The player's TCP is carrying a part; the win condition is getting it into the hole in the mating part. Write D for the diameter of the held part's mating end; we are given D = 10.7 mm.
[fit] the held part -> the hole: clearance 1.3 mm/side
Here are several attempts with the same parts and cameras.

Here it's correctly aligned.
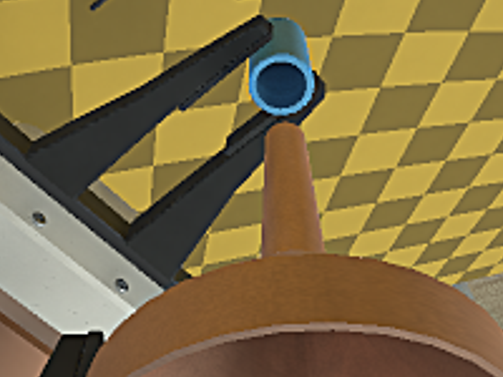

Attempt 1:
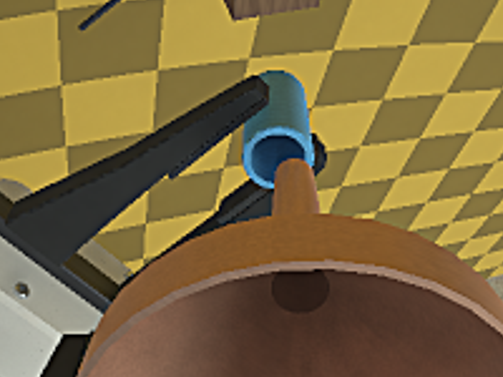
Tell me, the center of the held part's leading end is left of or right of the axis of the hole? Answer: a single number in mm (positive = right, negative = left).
+3.5
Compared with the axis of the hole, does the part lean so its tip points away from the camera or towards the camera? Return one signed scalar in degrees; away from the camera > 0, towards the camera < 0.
+9
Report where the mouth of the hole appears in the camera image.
(277, 159)
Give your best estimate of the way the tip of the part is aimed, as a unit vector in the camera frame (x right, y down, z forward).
[0.01, -0.52, 0.85]
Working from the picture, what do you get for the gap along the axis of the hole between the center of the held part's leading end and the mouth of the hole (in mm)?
11.3 mm

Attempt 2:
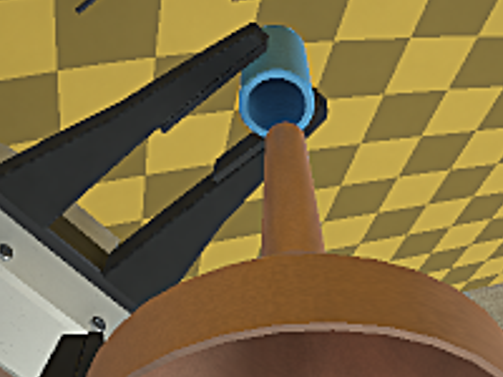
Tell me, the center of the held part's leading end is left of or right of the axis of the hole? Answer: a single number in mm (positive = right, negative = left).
+1.5
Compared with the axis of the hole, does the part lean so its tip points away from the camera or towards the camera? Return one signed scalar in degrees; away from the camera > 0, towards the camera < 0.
0
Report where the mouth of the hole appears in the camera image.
(276, 105)
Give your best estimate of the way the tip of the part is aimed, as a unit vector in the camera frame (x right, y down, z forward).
[-0.02, -0.63, 0.78]
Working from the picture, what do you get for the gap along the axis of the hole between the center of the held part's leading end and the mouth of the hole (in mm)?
9.0 mm

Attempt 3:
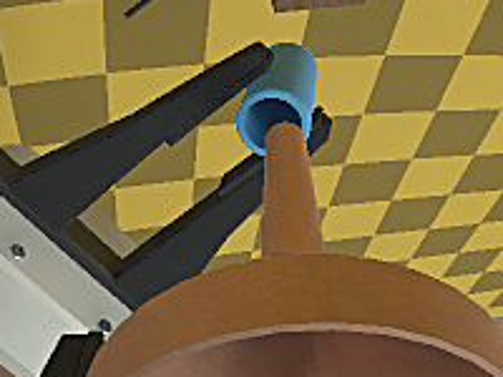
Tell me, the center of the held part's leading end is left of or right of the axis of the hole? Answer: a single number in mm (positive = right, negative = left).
+3.5
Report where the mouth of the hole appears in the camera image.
(272, 124)
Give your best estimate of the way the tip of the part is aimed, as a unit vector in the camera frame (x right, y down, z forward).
[-0.02, -0.63, 0.78]
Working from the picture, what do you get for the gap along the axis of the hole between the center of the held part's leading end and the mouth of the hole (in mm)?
8.3 mm
